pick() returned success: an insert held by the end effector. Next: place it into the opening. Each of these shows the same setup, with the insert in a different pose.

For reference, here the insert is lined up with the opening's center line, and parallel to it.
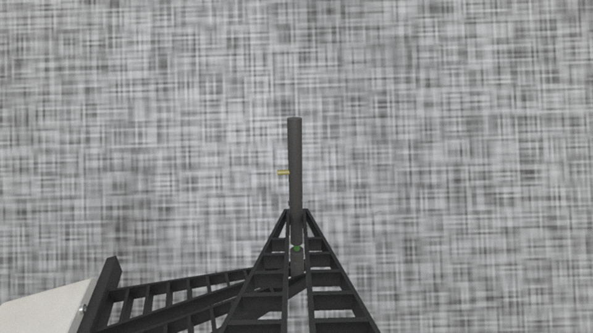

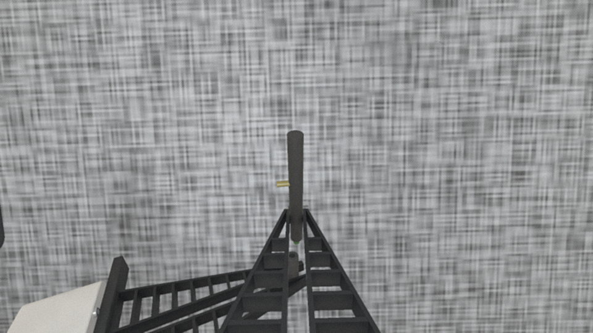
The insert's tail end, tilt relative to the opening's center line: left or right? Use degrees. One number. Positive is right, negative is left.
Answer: 0
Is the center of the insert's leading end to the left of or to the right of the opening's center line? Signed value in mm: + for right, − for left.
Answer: 2.9
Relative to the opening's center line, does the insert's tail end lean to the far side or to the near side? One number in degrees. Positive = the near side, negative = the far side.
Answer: 12
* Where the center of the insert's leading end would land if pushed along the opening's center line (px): (296, 254)

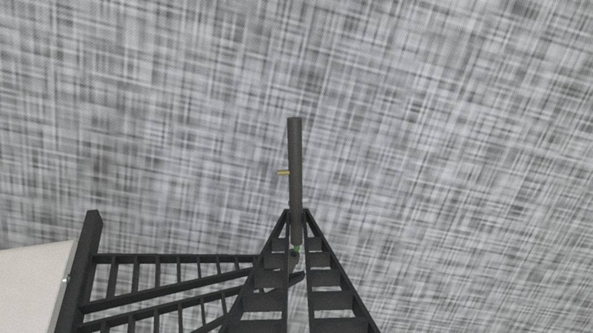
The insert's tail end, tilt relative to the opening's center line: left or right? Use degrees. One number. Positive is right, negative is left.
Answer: -20
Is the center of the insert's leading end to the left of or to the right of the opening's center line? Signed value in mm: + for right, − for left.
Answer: 0.7
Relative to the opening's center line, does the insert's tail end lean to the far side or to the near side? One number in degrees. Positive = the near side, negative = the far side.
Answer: -13
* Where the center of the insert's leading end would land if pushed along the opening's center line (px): (295, 252)

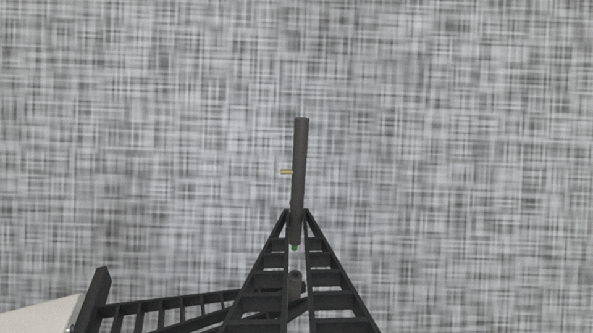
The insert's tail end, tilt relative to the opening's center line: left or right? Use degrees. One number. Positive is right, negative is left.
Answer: 0
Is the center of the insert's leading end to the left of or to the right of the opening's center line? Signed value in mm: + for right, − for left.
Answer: -1.5
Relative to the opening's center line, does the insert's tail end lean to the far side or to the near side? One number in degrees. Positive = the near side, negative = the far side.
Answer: -2
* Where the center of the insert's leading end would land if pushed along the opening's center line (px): (293, 263)

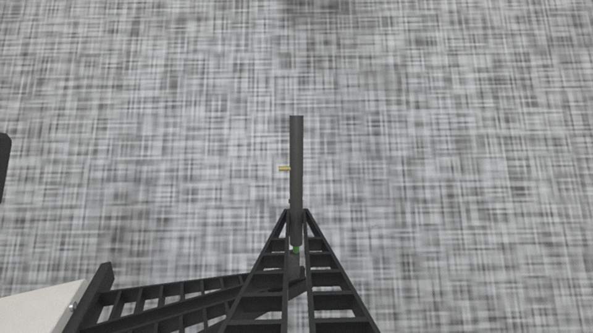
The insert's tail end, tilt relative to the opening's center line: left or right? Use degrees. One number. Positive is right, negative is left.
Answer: 0
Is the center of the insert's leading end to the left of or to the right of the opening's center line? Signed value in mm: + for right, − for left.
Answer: 1.9
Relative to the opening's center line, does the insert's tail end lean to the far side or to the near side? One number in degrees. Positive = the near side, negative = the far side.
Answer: 0
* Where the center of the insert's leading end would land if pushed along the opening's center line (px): (296, 255)

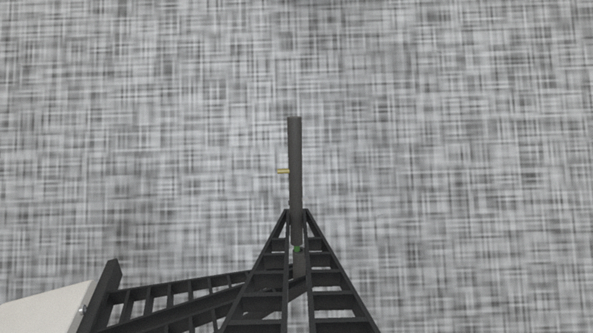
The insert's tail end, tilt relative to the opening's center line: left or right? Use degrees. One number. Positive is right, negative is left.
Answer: 0
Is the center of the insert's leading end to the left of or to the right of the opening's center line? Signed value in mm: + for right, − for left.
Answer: -1.5
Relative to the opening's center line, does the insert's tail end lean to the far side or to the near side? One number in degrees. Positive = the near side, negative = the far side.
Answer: 0
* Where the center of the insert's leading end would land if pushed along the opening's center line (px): (296, 250)

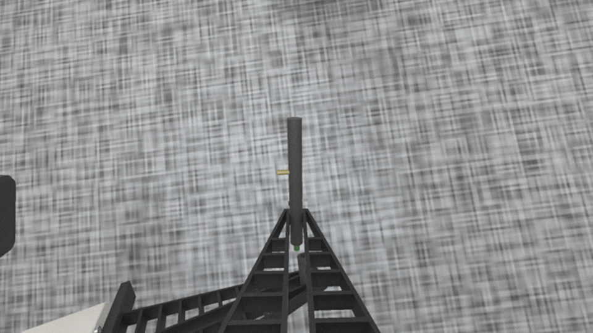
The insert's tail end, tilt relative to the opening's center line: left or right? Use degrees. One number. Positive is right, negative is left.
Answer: 5
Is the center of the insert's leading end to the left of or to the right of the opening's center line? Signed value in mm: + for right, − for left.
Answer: -3.6
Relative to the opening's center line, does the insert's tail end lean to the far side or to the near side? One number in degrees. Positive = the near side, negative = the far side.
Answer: 7
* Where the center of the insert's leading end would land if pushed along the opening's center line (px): (297, 256)

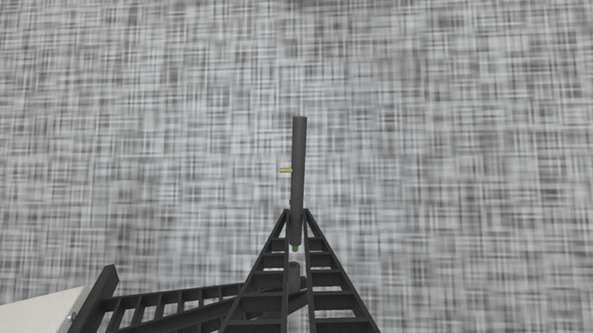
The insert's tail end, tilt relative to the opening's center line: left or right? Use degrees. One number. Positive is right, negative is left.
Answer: 3
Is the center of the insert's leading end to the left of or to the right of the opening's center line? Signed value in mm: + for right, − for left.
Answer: 1.4
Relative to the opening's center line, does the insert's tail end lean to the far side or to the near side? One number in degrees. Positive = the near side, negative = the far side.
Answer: 0
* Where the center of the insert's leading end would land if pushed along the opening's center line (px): (295, 256)
